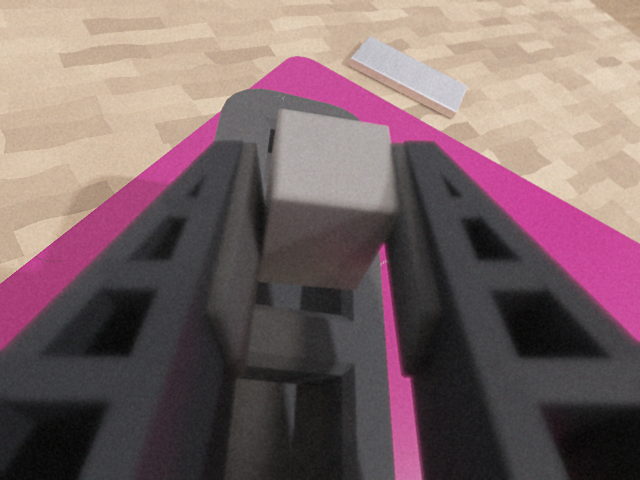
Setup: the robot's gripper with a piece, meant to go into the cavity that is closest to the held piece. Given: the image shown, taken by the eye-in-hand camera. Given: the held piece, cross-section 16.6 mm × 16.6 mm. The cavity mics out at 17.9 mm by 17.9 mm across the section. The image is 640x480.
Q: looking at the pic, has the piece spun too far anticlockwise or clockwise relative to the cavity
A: anticlockwise

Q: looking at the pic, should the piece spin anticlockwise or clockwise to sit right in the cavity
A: clockwise

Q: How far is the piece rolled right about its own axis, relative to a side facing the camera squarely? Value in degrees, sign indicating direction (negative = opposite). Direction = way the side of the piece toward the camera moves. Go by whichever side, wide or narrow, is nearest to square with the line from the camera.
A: +15

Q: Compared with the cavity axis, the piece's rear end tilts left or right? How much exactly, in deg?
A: 3° left

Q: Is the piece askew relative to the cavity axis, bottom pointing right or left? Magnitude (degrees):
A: 3° right

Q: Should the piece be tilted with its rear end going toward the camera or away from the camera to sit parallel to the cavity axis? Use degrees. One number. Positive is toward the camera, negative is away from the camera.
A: -1

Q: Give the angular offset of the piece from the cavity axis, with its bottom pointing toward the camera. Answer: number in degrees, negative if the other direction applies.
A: -1

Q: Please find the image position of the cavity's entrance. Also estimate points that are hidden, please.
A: (299, 263)

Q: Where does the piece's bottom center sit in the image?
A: (307, 246)

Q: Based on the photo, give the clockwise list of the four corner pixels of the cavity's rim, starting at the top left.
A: (258, 218), (343, 233), (344, 311), (247, 298)

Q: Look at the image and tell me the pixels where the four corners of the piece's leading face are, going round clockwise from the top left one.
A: (266, 206), (347, 216), (351, 288), (261, 280)

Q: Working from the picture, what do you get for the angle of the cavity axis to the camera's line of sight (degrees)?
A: 33

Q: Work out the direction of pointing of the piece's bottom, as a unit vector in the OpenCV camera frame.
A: [-0.20, 0.55, 0.81]

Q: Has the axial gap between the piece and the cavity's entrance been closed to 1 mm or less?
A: No

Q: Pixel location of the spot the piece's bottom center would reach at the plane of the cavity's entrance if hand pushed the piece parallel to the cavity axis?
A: (299, 264)
